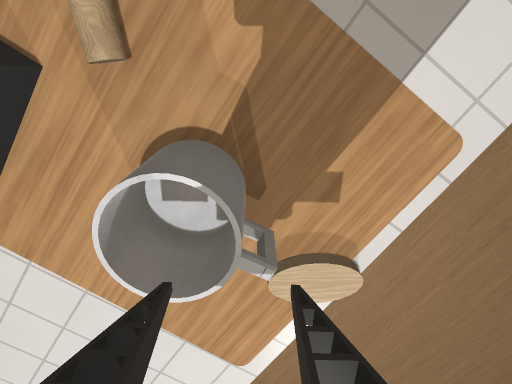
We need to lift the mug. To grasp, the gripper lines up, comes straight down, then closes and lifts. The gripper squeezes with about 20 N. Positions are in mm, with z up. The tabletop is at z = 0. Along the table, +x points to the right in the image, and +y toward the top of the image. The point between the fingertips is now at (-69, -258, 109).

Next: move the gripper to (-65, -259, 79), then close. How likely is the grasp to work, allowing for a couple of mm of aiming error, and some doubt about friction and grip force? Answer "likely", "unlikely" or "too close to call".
too close to call

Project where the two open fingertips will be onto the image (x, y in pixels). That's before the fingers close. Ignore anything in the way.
(190, 255) and (291, 258)

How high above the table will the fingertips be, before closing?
79 mm

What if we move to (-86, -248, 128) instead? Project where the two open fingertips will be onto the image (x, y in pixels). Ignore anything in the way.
(117, 297) and (255, 300)

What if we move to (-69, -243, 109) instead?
(168, 261) and (291, 264)

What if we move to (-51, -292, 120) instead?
(205, 353) and (323, 355)

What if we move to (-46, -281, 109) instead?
(218, 320) and (330, 322)
